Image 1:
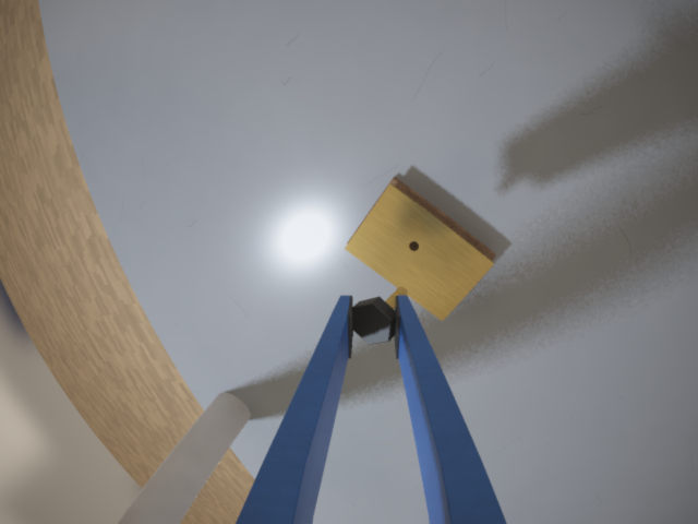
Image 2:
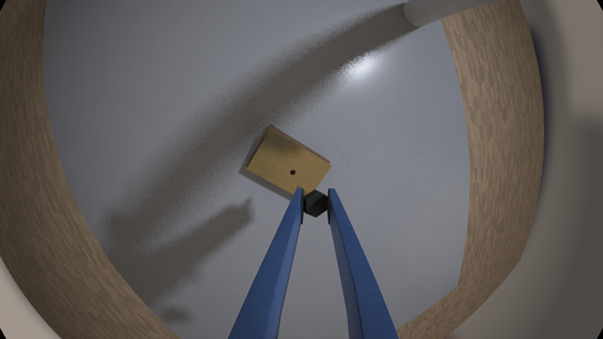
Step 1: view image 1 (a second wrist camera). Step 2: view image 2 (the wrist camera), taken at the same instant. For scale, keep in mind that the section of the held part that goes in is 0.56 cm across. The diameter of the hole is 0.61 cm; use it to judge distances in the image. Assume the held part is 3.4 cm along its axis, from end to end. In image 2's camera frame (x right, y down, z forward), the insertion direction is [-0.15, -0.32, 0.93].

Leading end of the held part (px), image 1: (401,292)
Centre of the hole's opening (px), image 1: (414,246)
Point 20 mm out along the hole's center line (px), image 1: (410,256)
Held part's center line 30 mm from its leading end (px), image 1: (374,320)
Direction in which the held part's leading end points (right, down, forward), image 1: [0.49, -0.31, 0.82]
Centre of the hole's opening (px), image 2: (292,172)
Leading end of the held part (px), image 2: (299,187)
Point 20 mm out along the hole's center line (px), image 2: (295,179)
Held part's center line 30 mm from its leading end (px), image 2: (315,203)
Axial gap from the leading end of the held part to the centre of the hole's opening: 55 mm
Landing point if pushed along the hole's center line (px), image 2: (292,167)
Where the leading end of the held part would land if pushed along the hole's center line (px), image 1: (414,255)
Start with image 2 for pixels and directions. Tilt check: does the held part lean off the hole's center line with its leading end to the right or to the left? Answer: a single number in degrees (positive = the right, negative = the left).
-13
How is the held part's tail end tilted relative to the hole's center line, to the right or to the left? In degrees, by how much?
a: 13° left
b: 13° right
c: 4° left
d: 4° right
b
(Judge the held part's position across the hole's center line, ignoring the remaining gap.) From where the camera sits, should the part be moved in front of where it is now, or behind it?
behind
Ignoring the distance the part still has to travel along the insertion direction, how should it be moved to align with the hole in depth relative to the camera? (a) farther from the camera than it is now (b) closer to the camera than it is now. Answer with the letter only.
a
